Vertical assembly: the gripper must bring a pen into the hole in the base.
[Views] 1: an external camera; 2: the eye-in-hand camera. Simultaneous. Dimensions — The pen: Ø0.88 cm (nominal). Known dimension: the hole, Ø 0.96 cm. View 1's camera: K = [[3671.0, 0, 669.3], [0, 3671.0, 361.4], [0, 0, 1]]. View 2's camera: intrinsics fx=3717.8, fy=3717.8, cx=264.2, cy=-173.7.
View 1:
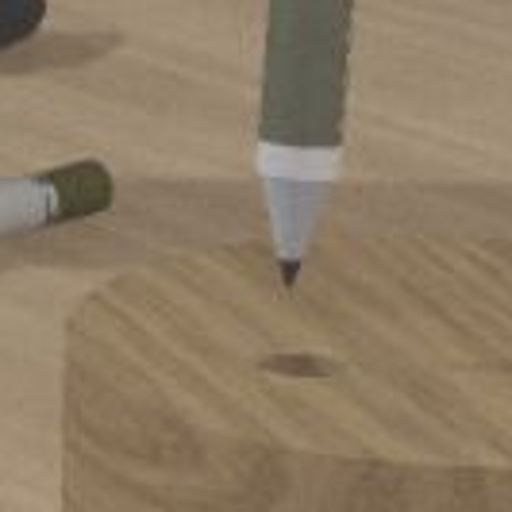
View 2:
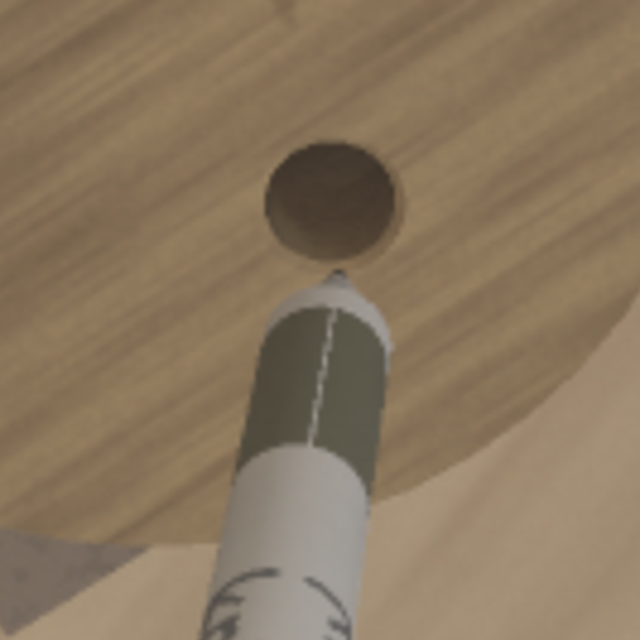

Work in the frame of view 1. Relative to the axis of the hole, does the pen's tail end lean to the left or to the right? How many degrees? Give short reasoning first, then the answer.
Leading end at (288, 285)
20 mm back along its center line: (304, 96)
If it were straight, that would be at (295, 100)
The difference has a component of 8.5 px to the right
At about 9.72 px/mm, that's 8.5 / 9.72 = 0.9 mm
Its tail end leans asin(0.9 / 20) = 3° that way, so its leading end points to the left
So: right, 3°
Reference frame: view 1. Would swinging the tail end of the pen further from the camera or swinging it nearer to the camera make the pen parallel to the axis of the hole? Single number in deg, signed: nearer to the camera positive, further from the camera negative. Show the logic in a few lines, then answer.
If it were straight, the pen would be seen about 73° from end-on
It's seen about 80° from end-on
Its tail end leans 80 - 73 = 7° further from the camera, so its leading end points nearer to the camera
So: 7
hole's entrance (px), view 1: (302, 360)
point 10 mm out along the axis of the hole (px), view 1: (305, 269)
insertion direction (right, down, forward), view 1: [-0.07, 0.95, 0.30]
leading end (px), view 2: (339, 274)
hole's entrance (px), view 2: (330, 206)
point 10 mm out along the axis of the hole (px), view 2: (337, 263)
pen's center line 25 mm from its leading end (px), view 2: (312, 430)
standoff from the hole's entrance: 8.1 mm
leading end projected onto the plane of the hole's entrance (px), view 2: (333, 228)
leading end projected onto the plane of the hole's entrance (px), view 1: (285, 359)
